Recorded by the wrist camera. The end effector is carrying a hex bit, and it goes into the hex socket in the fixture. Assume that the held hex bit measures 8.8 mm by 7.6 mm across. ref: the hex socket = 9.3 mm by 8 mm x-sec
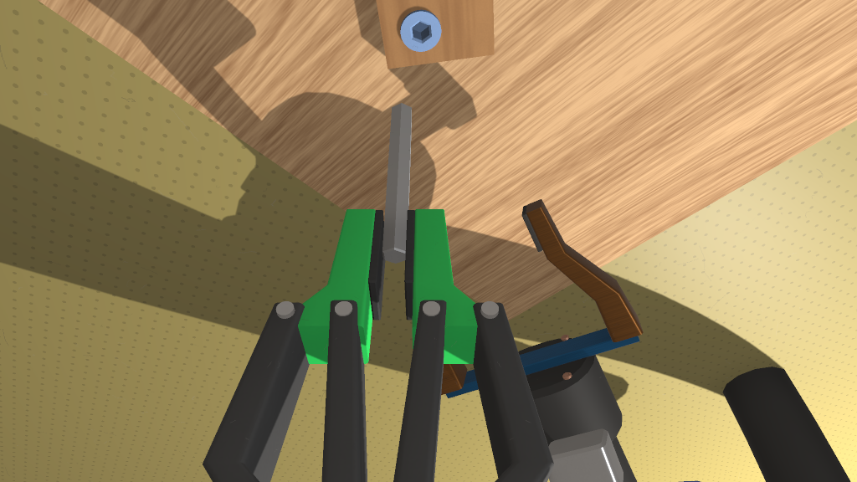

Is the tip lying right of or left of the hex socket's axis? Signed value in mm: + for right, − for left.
-12

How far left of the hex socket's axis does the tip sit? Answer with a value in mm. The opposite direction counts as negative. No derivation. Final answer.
12

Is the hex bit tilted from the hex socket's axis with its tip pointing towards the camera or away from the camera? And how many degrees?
Towards, 9°

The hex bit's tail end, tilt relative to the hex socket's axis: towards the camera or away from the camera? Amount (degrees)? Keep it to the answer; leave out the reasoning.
Away, 9°

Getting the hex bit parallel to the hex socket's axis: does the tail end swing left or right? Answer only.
Right

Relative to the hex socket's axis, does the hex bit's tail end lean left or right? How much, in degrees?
Left, 5°

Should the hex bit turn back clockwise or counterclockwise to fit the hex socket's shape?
counterclockwise

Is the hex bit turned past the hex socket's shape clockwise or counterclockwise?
clockwise

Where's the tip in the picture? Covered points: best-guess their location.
[402, 110]

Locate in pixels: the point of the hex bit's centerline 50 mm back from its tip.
[397, 211]

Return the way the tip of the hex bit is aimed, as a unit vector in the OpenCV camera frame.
[0.00, -0.81, 0.59]

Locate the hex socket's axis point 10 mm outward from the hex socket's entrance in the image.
[422, 41]

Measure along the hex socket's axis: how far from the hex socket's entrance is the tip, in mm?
70 mm

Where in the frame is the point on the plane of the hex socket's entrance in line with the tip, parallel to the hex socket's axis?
[396, 34]
